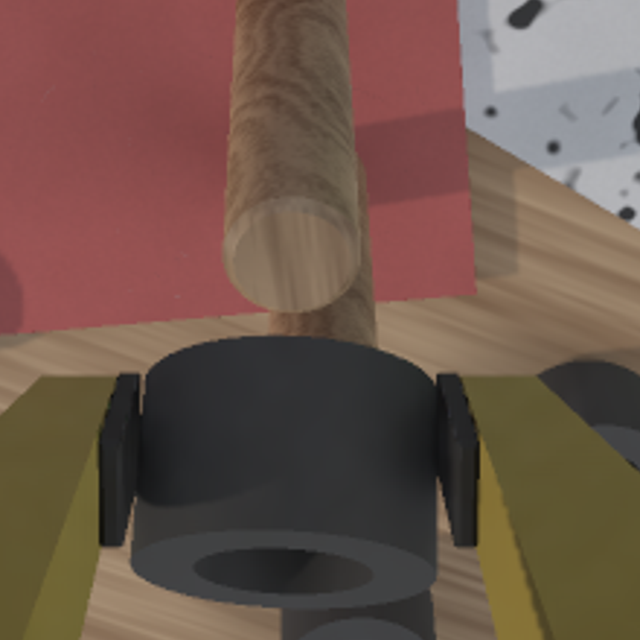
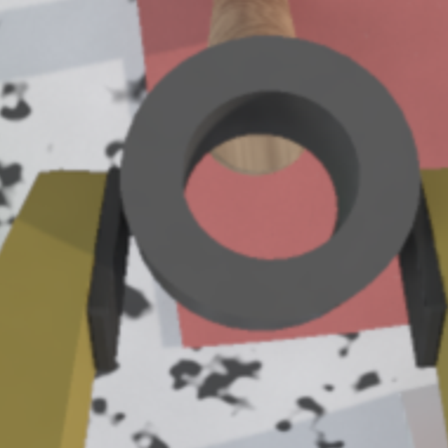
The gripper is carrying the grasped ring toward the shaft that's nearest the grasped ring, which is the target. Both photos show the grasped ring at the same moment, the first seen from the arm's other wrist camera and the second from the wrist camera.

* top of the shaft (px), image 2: [256, 126]
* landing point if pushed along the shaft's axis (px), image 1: [291, 248]

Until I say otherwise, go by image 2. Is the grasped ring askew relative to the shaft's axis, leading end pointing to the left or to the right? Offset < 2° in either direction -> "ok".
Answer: left
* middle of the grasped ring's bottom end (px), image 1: [291, 387]
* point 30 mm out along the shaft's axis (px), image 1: [292, 509]
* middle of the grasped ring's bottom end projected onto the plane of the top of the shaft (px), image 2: [257, 137]
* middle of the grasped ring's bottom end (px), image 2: [260, 206]

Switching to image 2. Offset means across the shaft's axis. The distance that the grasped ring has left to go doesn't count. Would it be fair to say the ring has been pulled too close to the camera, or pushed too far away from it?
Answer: pushed

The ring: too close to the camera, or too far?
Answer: Too far
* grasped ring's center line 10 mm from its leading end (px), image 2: [268, 183]

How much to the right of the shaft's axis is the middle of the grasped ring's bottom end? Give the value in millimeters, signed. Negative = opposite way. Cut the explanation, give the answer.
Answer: 0.0

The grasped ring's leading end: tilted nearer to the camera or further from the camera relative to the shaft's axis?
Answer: further

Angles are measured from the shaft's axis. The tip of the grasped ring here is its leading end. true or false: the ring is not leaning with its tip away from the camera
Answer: false
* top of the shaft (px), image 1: [292, 261]
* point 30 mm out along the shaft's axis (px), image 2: [262, 250]

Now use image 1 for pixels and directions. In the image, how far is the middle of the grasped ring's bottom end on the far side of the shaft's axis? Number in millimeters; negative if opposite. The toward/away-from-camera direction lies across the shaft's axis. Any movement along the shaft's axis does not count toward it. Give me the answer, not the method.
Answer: -1.3
